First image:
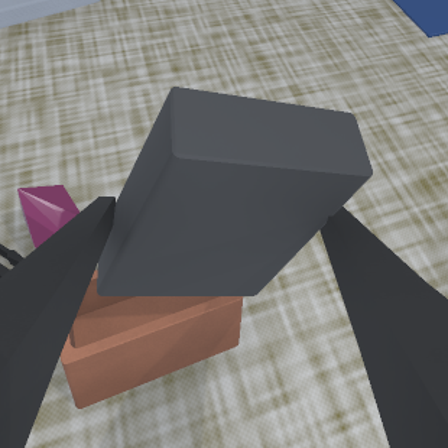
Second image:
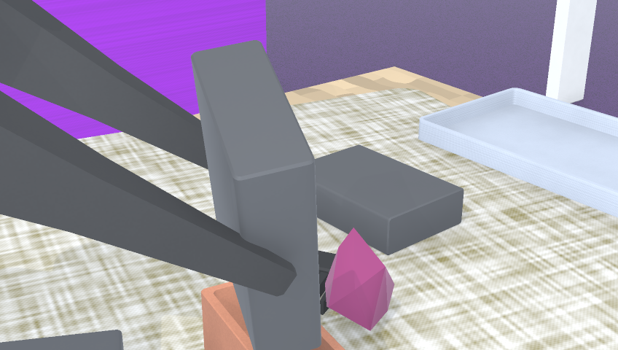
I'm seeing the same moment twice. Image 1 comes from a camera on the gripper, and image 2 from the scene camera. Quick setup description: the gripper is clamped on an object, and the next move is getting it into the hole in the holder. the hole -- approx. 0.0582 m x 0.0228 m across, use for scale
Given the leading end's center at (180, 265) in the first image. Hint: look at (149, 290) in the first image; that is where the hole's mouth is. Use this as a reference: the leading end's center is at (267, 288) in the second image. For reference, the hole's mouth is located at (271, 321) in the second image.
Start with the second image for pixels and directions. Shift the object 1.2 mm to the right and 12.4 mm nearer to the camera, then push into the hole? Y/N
No. That move goes the wrong way. Swing the object's back end 3° to the right and 20° further from the camera, pivoting on its leading end. Roll it 12° anticlockwise, as seen from its back end. Move the object 1.2 mm to the right and 12.4 mm further from the camera. Then guide it straight in.
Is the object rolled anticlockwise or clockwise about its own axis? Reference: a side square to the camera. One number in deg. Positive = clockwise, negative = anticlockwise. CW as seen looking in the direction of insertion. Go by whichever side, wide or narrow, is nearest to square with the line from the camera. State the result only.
-10
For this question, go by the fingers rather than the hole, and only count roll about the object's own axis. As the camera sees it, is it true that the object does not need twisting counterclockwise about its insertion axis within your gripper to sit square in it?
Yes
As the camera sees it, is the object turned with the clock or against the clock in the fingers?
against
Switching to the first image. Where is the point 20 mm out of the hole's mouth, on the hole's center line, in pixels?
(146, 260)
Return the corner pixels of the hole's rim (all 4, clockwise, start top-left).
(63, 288), (214, 239), (233, 292), (71, 350)
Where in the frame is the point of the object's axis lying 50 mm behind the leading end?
(232, 191)
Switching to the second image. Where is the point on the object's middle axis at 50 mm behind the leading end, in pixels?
(256, 183)
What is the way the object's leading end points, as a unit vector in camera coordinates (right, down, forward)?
[0.03, 0.72, 0.69]
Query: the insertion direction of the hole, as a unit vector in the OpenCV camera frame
[0.00, 0.91, 0.41]
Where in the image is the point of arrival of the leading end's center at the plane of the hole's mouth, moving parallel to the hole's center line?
(268, 341)
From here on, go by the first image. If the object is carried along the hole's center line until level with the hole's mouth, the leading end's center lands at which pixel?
(181, 296)
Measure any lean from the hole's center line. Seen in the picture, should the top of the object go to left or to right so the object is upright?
left
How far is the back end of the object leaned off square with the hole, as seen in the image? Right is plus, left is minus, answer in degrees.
18°
